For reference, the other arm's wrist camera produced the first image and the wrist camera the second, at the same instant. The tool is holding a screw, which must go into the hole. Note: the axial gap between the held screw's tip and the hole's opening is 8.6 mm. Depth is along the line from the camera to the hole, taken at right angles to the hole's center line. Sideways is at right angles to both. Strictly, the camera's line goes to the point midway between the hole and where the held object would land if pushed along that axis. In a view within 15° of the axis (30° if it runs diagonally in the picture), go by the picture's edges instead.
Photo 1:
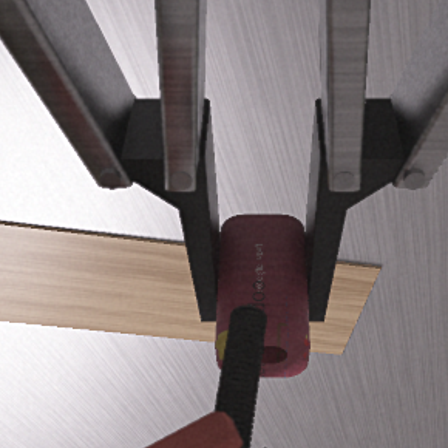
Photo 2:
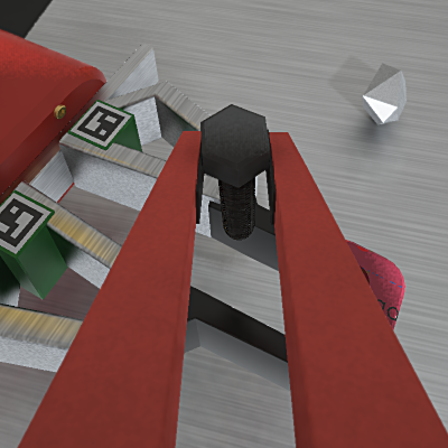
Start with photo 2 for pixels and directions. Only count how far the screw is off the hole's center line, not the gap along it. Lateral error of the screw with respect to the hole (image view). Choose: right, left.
Left
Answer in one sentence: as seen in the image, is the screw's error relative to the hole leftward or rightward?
Its error is leftward.
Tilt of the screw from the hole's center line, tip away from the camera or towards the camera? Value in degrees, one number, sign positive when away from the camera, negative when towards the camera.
6
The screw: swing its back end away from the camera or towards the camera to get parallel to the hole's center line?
Away
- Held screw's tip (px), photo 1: (249, 315)
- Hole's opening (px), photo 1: (270, 355)
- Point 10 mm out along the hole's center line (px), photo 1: (270, 389)
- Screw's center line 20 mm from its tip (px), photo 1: (236, 399)
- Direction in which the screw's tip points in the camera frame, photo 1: [0.11, -0.82, 0.56]
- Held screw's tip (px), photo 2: (238, 225)
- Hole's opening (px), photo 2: (351, 279)
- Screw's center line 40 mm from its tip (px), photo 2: (234, 145)
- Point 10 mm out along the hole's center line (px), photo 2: (360, 263)
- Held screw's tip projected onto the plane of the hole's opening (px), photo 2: (236, 240)
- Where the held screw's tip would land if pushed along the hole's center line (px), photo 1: (249, 283)
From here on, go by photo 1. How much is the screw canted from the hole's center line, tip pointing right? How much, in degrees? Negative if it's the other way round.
6
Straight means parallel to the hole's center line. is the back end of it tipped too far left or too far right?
left
